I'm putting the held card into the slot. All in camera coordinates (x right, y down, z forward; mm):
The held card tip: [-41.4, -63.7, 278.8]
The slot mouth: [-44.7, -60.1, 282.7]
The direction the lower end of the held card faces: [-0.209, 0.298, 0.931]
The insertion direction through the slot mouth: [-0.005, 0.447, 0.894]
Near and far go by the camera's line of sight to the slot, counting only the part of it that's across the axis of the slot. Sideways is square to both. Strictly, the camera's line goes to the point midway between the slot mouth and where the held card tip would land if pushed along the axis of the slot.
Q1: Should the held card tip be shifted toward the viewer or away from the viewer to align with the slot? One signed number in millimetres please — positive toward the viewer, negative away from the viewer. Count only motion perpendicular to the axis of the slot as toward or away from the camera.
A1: +0.7

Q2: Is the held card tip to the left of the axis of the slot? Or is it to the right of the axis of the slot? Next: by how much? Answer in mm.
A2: Right, 3.5 mm

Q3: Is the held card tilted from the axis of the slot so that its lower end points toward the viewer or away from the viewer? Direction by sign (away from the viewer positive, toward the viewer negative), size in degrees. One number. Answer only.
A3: +11

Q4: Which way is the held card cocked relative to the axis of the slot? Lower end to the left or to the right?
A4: Left
